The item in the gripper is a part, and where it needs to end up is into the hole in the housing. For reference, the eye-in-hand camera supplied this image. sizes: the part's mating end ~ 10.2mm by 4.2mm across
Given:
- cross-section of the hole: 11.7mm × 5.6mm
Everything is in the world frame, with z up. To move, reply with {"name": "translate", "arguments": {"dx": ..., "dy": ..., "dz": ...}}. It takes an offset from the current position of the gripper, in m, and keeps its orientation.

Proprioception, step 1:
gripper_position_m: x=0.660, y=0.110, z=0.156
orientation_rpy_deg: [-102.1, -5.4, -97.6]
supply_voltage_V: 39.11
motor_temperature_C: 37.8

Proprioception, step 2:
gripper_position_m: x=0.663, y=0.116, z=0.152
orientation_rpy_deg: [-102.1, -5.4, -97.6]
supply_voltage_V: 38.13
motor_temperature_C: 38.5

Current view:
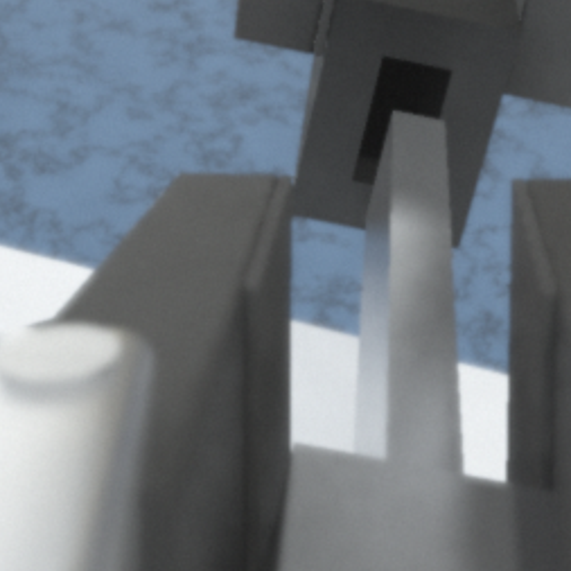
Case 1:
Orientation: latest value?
[-102.1, -5.4, -97.6]
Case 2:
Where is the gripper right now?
x=0.663, y=0.116, z=0.152
